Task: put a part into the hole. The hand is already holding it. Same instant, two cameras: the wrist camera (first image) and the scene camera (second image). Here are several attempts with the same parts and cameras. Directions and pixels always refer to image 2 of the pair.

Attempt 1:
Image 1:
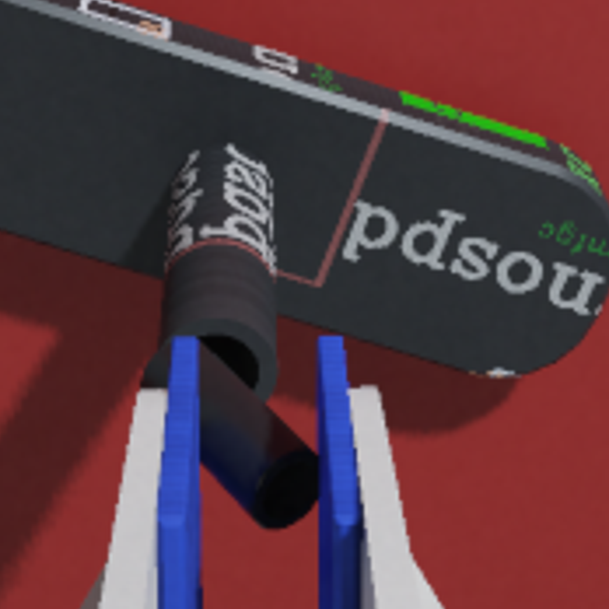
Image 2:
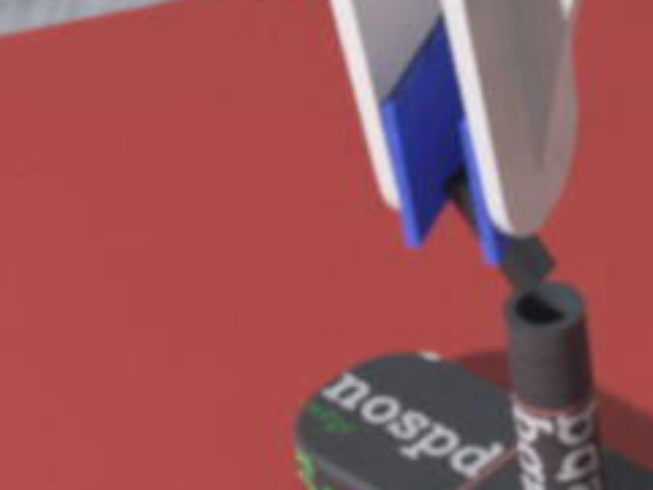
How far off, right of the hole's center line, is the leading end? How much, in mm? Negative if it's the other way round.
-1

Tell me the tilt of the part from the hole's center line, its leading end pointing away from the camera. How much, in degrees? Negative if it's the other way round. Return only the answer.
-19

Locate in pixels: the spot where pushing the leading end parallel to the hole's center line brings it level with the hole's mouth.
[543, 343]

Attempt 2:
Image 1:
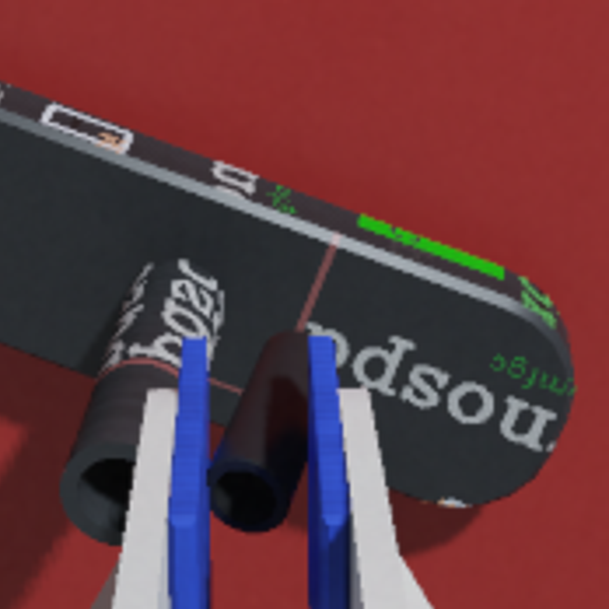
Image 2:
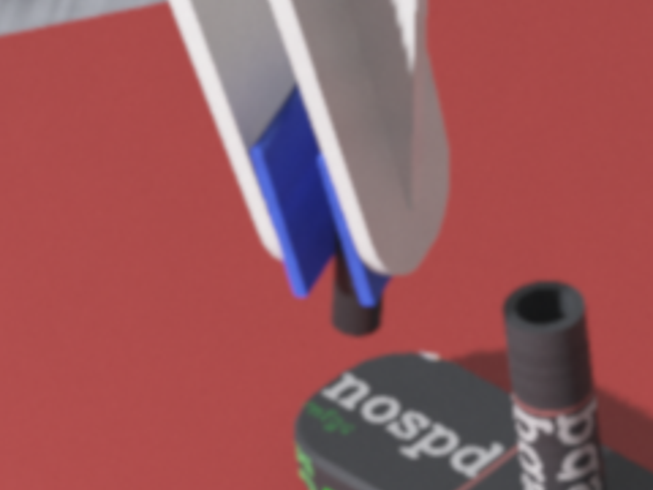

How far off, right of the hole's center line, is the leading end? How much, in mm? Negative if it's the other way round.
-25

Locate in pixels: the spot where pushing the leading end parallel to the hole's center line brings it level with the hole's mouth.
[363, 369]
